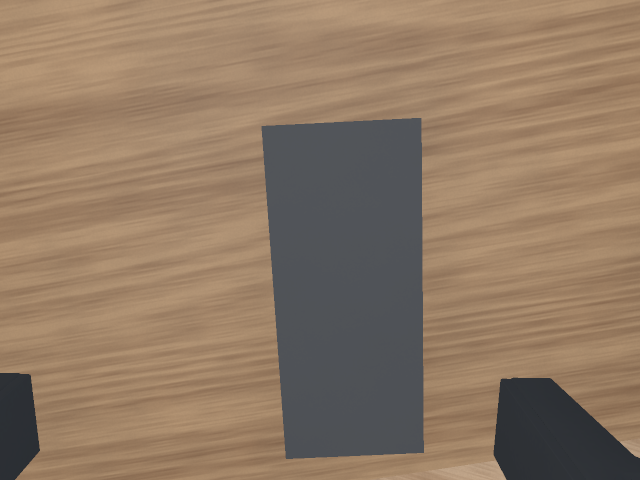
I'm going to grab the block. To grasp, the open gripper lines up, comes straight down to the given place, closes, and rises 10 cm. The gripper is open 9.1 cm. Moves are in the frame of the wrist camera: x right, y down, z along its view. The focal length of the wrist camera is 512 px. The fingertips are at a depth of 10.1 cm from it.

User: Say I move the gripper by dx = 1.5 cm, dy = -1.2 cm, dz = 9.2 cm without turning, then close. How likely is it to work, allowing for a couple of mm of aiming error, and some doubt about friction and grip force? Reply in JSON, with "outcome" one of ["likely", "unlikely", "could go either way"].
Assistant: {"outcome": "could go either way"}
